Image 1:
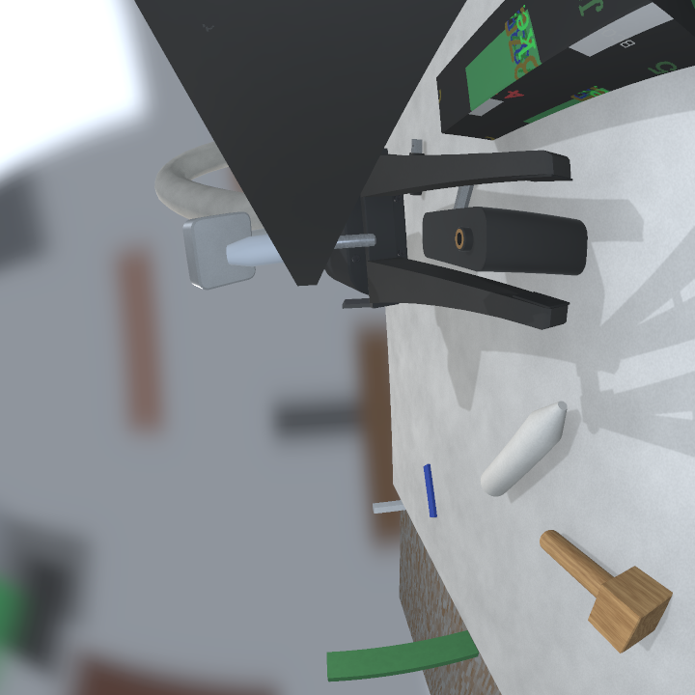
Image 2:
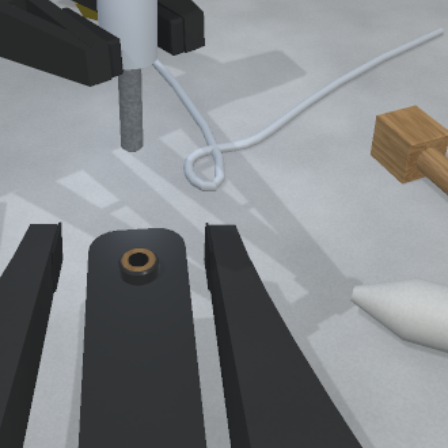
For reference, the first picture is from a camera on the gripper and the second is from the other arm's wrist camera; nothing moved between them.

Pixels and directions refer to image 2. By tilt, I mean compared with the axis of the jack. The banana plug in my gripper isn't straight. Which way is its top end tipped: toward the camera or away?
Away from the camera.

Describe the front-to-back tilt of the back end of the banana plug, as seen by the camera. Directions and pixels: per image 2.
Leaning away from the camera

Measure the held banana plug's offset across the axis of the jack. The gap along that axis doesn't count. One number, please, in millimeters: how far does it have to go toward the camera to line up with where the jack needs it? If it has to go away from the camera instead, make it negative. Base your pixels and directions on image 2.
-0.7 mm

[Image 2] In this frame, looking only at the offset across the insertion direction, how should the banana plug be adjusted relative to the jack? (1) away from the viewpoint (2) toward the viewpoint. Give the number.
1

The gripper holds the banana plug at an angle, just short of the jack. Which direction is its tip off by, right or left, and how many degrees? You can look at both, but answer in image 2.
Left, 2 degrees

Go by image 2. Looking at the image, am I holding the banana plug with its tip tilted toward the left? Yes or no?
Yes
